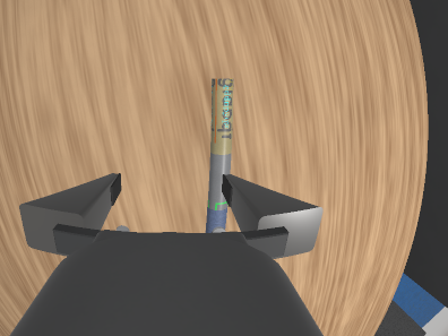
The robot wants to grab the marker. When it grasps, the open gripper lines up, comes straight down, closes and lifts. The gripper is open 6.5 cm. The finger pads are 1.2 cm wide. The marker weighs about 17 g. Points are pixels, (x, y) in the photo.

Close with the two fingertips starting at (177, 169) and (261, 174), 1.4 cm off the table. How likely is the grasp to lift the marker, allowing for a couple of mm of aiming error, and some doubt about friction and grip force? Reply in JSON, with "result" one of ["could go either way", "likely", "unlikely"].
{"result": "unlikely"}
